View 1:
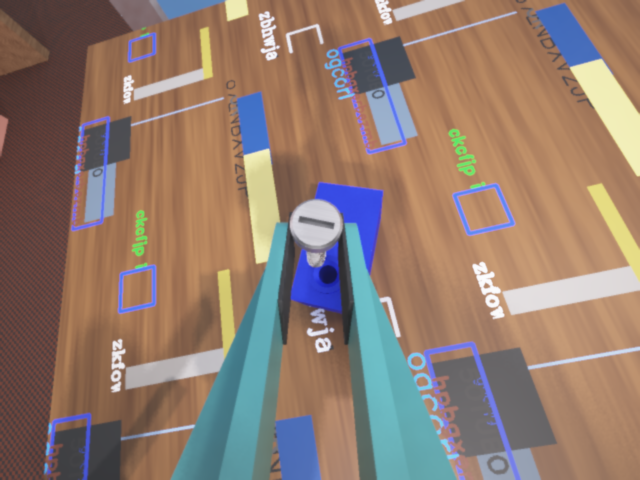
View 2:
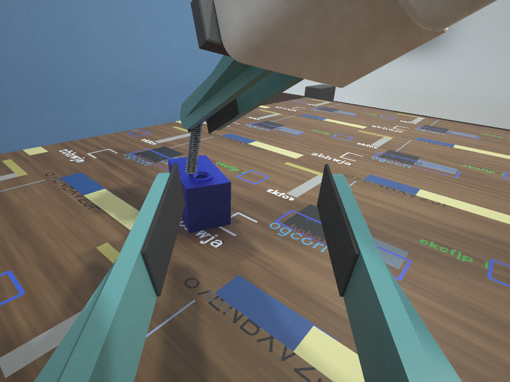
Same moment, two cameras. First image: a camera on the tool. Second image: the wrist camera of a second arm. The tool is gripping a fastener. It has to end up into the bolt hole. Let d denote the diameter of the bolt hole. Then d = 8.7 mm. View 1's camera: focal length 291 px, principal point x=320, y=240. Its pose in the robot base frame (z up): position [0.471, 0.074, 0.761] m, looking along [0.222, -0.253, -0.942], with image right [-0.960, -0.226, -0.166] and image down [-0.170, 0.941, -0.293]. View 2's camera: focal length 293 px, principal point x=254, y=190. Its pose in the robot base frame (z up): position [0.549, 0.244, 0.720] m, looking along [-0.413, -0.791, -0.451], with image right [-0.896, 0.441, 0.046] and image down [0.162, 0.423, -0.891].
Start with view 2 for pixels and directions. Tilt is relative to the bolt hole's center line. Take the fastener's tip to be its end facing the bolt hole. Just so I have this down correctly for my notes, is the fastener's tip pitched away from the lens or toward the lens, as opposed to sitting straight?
Toward

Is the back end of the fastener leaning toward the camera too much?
No

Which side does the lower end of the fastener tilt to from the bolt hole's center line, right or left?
Left

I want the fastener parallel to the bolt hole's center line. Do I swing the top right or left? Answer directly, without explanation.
Left

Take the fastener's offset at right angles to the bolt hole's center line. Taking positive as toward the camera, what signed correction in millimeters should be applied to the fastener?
+3.5 mm

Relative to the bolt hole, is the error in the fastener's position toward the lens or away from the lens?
Away from the lens
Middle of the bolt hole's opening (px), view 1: x=327, y=273
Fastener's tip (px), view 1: x=316, y=259
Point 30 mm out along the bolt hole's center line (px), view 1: x=315, y=257
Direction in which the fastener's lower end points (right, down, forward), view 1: [-0.01, 0.27, 0.96]
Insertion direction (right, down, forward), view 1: [0.17, 0.29, 0.94]
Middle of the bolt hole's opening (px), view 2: x=201, y=174
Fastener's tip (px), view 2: x=190, y=172
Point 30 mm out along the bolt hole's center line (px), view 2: x=199, y=134
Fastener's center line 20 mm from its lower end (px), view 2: x=194, y=145
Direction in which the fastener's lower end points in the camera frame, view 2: [-0.20, 0.91, 0.36]
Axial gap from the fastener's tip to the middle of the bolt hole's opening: 0.8 mm
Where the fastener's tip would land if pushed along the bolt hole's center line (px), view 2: x=190, y=173
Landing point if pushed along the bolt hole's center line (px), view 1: x=316, y=259
